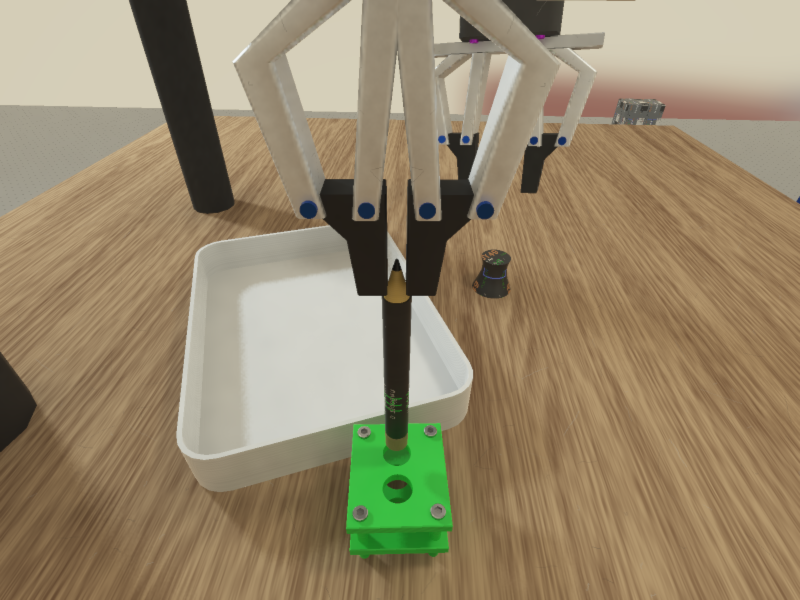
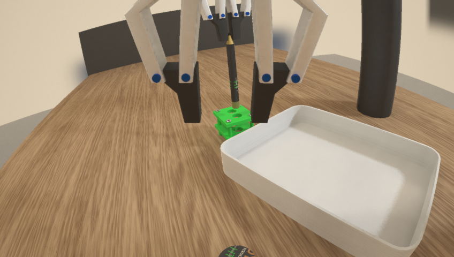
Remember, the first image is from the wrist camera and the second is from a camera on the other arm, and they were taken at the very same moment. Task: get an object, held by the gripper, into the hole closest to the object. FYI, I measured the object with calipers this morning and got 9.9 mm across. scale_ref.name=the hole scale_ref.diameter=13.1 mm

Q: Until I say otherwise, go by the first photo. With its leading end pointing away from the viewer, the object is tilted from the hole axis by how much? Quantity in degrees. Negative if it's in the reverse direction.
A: 0

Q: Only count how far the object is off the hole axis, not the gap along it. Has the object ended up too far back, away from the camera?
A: No

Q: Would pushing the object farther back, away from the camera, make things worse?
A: No

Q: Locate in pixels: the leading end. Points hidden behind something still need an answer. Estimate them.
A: (396, 442)

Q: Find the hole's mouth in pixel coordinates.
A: (396, 452)

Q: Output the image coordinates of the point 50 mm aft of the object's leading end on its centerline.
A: (396, 363)

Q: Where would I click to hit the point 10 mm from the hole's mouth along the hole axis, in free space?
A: (396, 440)

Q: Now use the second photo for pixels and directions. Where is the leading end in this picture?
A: (236, 107)

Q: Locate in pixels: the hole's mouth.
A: (237, 115)

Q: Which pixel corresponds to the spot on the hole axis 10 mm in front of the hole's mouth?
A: (236, 108)

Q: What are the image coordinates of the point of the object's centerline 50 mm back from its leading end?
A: (232, 69)

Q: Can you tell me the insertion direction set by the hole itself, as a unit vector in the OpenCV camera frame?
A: [0.10, 0.89, 0.45]

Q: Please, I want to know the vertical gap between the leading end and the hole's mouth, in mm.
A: 10.7 mm

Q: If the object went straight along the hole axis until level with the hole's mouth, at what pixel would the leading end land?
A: (236, 115)

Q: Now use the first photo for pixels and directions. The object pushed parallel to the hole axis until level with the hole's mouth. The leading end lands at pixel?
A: (396, 455)
